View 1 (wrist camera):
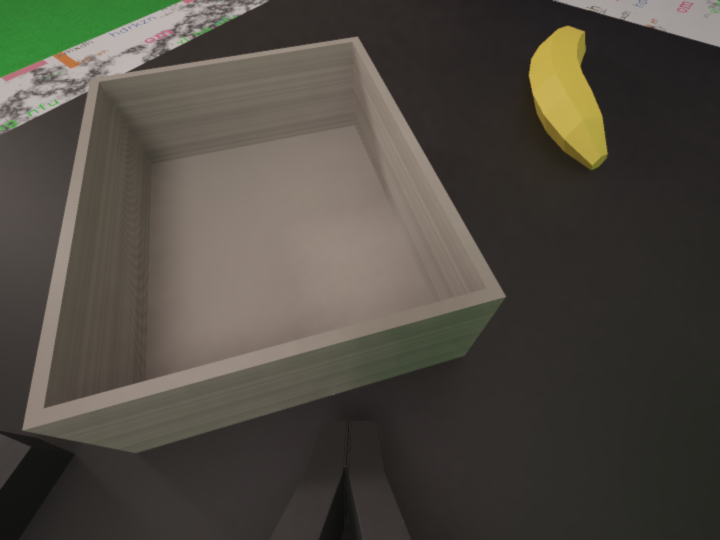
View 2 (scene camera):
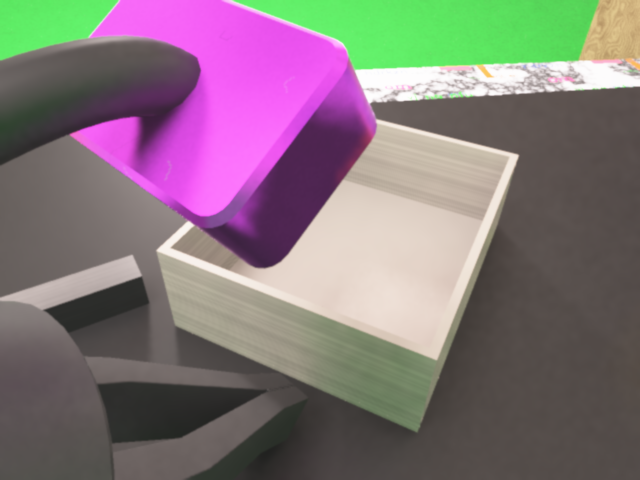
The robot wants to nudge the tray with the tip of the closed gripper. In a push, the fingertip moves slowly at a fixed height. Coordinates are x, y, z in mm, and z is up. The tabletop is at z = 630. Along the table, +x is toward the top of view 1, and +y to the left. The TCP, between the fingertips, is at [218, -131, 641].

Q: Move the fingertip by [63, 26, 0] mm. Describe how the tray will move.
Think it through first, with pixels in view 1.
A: The push goes from [349, 447] to [289, 281].
In view 1, it goes mostly up.
The center of mass is at [270, 220]. Projected to the push's height, it's at [273, 230].
The push's line passes through the center of mass.
Pushing up, through the center of mass, slides it with almost no turn.
Answer: It slides along with almost no turn.
